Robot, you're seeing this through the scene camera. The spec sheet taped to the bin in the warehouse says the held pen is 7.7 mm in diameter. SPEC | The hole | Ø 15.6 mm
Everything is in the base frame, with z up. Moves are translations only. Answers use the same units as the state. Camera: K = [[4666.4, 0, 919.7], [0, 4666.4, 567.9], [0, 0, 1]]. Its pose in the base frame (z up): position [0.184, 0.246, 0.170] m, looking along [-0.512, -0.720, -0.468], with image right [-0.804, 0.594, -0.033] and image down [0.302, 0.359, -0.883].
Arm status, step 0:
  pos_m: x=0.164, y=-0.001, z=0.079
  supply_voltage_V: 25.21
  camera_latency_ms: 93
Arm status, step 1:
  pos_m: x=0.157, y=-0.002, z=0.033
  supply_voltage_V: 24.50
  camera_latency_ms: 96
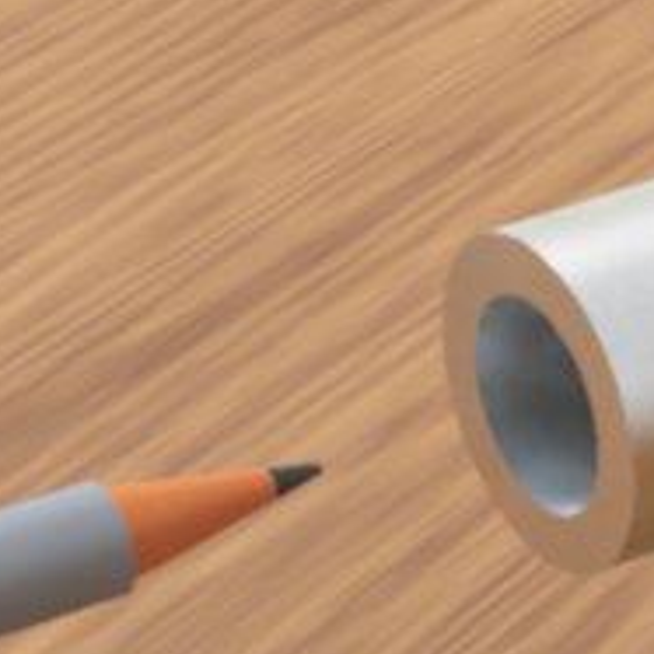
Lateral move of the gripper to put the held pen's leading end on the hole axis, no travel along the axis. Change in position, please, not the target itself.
x=0.000, y=0.002, z=0.000
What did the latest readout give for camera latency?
96 ms
